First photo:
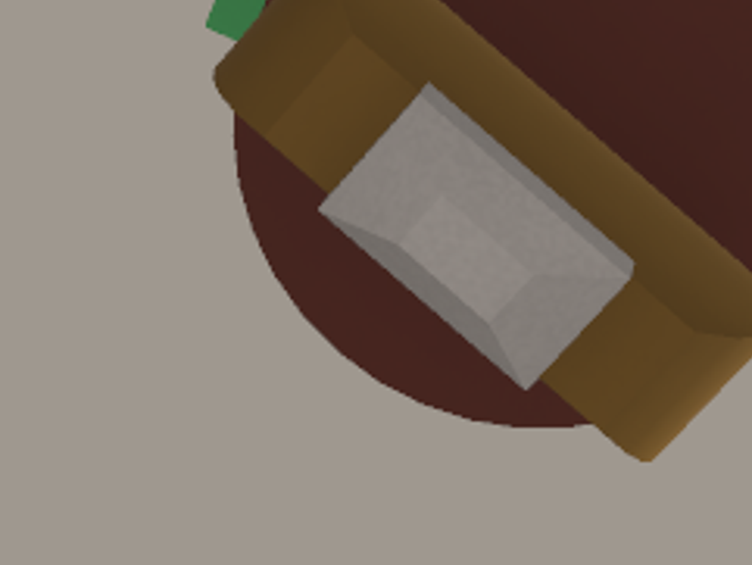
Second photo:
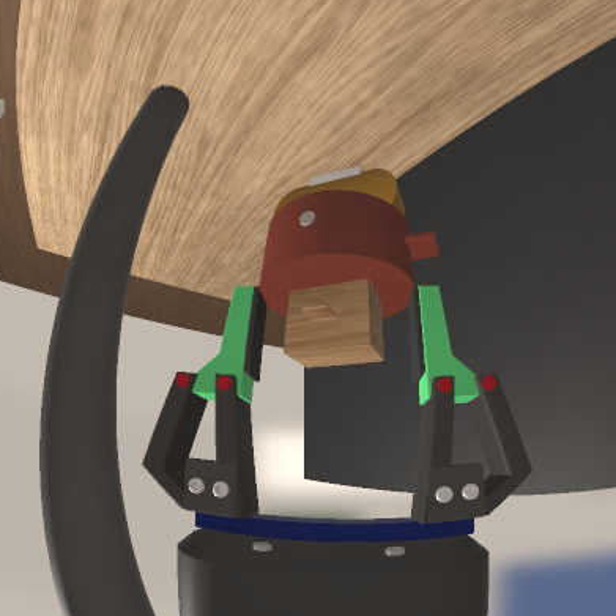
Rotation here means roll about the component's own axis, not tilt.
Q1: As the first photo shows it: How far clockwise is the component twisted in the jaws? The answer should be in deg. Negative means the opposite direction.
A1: 18
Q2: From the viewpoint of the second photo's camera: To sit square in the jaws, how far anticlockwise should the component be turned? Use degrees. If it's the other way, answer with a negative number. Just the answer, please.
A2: -18
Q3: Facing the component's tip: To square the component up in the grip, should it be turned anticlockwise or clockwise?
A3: anticlockwise
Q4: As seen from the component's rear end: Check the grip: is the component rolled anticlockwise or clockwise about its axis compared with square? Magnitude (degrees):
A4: anticlockwise, 18 degrees
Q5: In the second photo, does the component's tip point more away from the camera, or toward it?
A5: away
